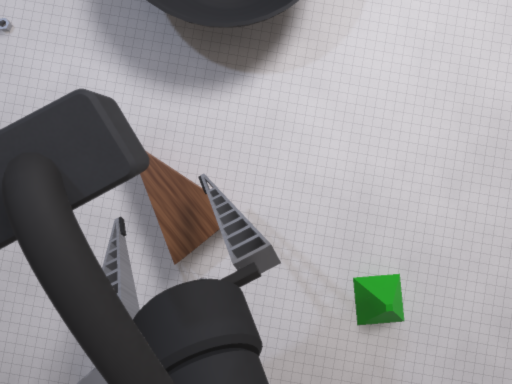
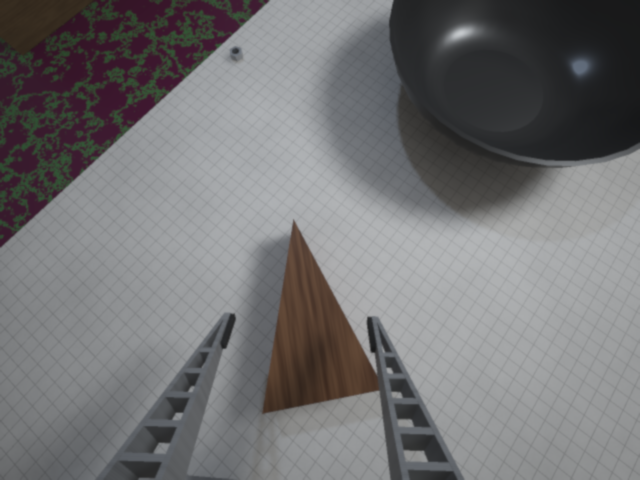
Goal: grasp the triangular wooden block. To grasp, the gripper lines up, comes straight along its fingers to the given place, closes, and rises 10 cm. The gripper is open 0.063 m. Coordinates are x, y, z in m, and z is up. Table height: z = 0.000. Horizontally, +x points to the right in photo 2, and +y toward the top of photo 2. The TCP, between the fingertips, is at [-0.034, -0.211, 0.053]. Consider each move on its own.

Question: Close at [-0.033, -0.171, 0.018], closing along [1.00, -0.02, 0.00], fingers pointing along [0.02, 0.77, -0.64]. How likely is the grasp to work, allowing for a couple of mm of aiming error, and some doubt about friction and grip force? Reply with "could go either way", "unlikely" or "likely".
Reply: likely

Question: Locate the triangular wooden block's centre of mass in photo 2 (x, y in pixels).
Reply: [313, 332]

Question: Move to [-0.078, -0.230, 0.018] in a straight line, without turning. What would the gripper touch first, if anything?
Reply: The triangular wooden block

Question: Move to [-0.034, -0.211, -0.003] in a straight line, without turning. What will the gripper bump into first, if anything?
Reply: The triangular wooden block
